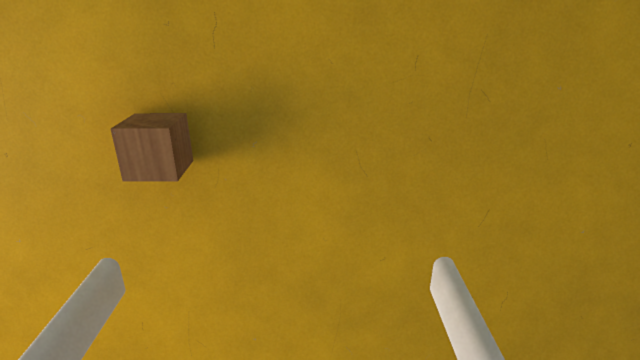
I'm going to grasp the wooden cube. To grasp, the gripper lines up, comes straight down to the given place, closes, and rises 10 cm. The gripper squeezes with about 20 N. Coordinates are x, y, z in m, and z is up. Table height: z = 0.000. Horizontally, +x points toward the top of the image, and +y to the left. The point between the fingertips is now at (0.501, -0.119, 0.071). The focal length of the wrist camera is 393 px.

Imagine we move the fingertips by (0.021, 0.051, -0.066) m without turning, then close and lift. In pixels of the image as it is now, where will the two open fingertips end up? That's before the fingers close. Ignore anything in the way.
(55, 125) and (263, 125)

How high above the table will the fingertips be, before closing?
0.005 m

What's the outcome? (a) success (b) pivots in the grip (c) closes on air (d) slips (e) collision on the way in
a
